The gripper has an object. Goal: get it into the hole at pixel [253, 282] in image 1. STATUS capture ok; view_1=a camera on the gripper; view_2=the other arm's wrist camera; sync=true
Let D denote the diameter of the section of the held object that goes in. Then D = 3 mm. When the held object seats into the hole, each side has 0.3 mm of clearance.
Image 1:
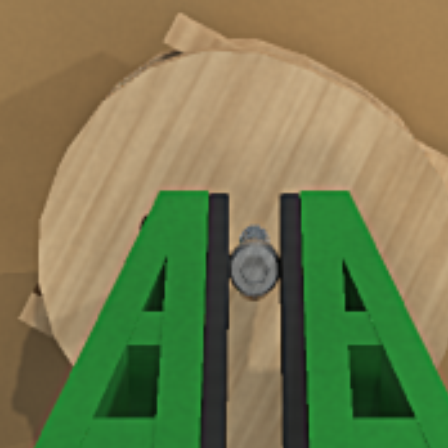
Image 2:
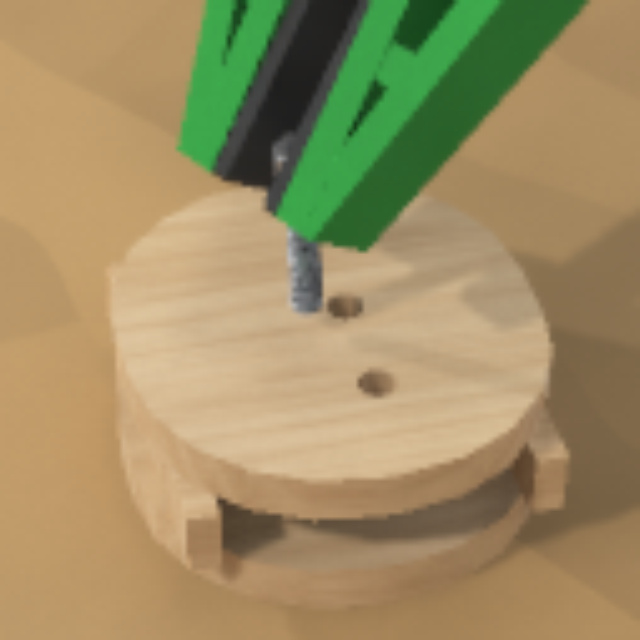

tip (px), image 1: (254, 240)
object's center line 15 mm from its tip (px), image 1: (254, 264)
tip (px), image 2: (306, 305)
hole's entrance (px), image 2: (345, 306)
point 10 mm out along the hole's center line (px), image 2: (348, 219)
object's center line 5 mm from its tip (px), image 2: (305, 263)
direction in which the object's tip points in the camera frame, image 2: [0.05, 0.69, 0.72]
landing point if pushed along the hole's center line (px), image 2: (306, 327)
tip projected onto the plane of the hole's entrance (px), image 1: (254, 234)
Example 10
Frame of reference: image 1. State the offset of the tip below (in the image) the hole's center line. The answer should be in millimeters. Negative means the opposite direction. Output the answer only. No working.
-5
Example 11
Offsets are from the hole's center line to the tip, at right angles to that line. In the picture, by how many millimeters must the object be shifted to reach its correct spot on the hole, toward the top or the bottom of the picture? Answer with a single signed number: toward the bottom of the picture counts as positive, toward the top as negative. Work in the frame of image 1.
+5 mm
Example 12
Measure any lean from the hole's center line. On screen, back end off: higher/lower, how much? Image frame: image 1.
Higher, 4°
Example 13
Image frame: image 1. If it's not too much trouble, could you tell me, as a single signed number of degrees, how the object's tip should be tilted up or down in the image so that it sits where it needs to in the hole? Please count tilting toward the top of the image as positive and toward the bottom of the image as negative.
+4°
